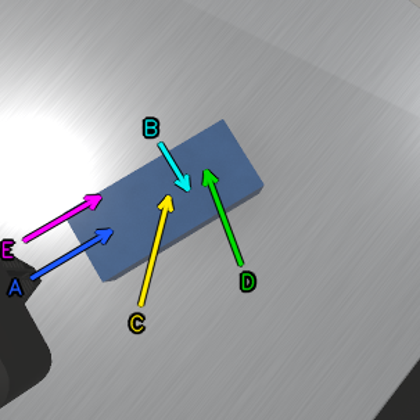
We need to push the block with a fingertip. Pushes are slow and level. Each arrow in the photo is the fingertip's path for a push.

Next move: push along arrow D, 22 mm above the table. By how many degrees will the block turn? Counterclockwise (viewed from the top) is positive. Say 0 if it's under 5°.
32
